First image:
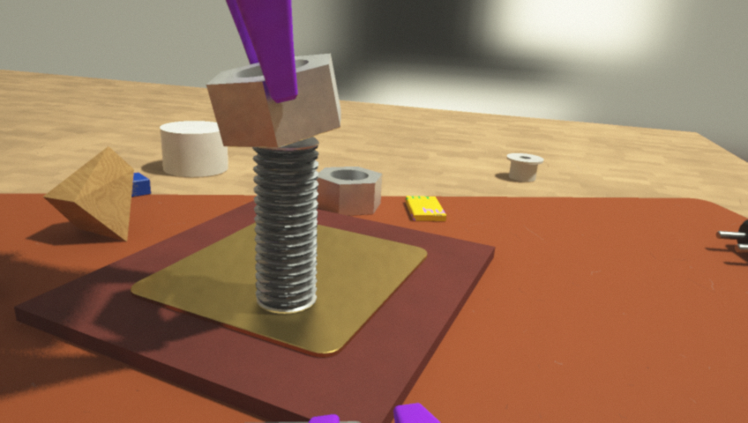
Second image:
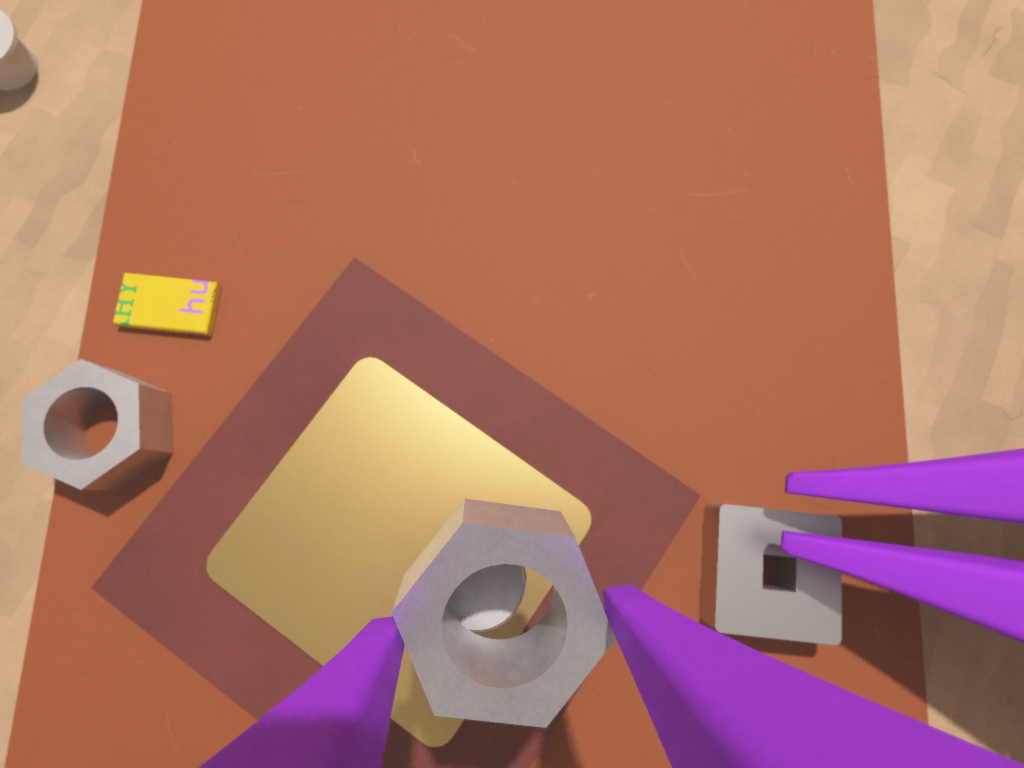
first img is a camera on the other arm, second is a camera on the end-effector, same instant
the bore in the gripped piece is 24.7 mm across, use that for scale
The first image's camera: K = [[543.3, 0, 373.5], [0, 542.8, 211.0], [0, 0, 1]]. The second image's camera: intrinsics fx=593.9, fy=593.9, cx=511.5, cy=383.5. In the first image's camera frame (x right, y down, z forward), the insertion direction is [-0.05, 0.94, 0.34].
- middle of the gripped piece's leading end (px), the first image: [285, 128]
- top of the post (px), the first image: [286, 138]
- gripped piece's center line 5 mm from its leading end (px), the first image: [282, 114]
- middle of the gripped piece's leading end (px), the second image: [500, 586]
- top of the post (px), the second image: [477, 581]
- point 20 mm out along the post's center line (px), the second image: [472, 596]
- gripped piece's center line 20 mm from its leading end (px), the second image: [504, 625]
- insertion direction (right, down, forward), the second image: [-0.01, 0.18, 0.98]
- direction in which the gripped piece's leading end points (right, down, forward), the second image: [-0.06, -0.04, 1.00]
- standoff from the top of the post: 5.0 mm
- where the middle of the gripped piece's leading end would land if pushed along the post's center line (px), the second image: [500, 583]
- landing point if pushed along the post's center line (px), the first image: [285, 142]
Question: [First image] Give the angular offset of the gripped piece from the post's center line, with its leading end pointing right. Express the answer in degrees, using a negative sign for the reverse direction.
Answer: 12
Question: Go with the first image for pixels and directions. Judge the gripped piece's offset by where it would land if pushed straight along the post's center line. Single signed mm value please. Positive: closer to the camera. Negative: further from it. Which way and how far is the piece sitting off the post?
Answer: 5.7
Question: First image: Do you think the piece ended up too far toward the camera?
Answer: Yes
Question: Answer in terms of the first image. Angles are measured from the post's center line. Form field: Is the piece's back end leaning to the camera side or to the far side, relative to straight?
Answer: The back end leans 3° to the camera side.
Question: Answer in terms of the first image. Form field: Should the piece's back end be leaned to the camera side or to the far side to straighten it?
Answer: The back end should be leaned 3° to the far side.
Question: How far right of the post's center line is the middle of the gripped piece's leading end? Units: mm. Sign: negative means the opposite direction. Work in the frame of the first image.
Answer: -0.2
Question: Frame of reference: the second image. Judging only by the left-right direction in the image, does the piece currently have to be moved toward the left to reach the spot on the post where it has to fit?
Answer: Yes
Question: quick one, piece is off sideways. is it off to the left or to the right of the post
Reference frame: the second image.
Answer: to the right
